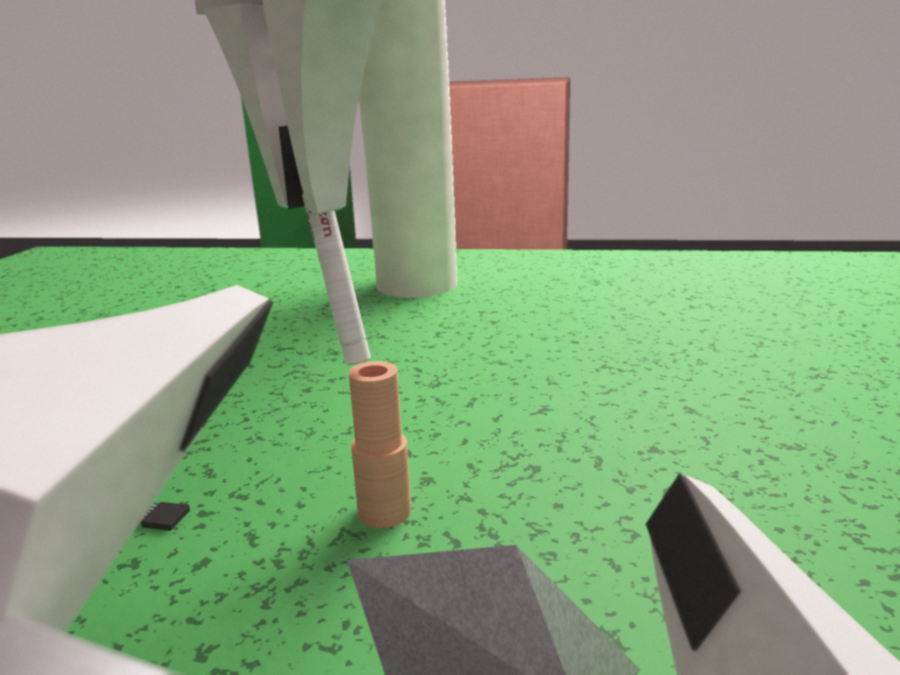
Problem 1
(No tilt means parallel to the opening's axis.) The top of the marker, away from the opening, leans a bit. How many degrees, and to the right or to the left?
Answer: 9° to the left

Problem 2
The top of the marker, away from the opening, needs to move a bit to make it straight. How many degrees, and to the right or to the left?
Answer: 9° to the right

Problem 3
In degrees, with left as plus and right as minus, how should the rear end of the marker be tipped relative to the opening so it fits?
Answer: -9°

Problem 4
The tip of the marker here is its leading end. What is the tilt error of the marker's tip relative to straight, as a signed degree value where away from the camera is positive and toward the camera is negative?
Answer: -16°

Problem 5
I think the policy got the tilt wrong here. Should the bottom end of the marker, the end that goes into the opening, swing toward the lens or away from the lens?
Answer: away

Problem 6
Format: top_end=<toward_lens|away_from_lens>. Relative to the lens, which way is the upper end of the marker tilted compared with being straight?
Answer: top_end=away_from_lens

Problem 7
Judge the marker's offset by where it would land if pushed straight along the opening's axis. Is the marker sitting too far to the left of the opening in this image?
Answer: Yes
